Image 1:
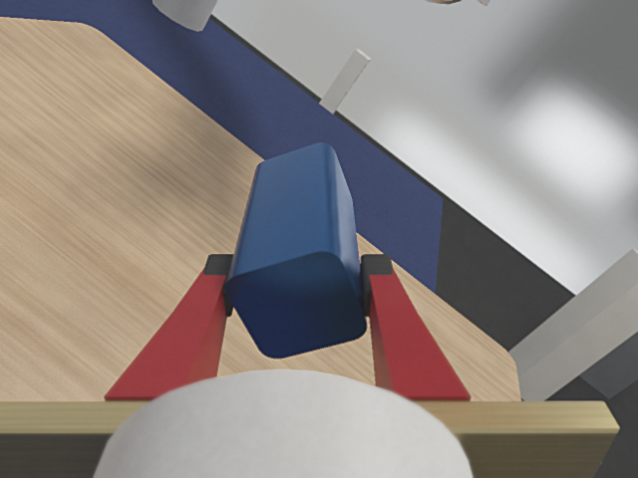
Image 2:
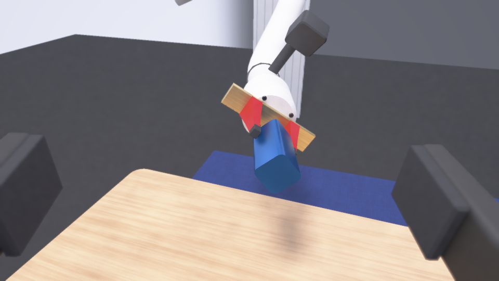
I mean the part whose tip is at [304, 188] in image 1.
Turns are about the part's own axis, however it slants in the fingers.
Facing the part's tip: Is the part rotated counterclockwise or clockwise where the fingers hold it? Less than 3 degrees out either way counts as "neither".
Clockwise
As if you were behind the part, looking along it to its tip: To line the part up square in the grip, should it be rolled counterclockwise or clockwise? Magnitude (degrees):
Clockwise, 20 degrees
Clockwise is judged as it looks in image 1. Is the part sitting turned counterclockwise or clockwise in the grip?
Counterclockwise
